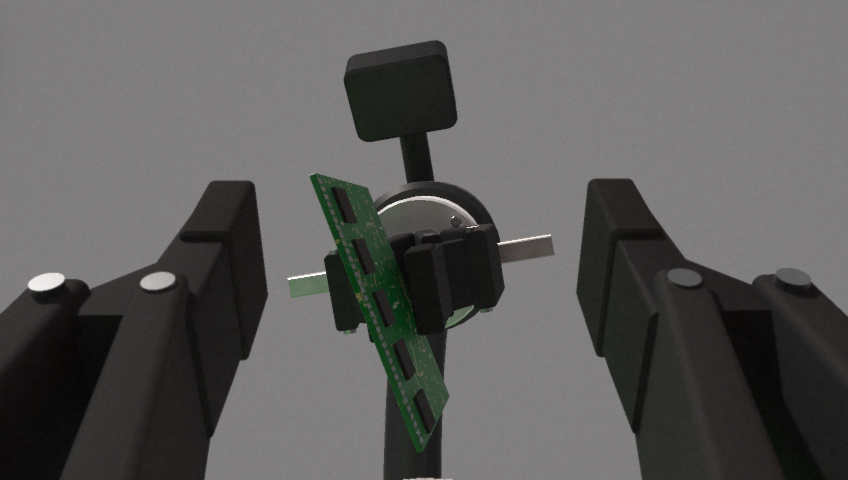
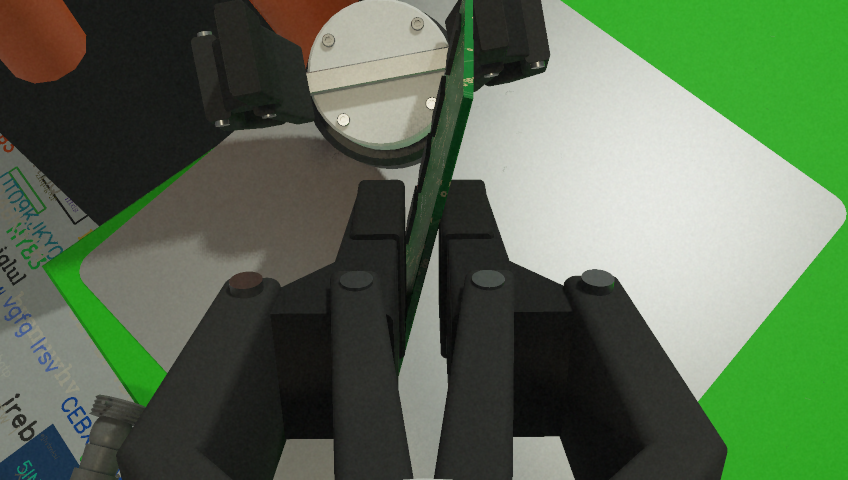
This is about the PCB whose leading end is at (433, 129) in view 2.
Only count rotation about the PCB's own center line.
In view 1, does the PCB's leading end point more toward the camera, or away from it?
Toward
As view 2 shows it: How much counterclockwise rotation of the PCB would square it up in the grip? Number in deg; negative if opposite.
+12
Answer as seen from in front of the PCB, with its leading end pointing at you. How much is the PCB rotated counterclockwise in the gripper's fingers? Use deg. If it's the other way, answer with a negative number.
+12
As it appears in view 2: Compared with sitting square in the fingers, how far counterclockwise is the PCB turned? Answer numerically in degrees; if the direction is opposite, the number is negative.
-12
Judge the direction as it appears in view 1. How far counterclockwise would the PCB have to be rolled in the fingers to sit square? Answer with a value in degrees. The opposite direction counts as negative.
-12
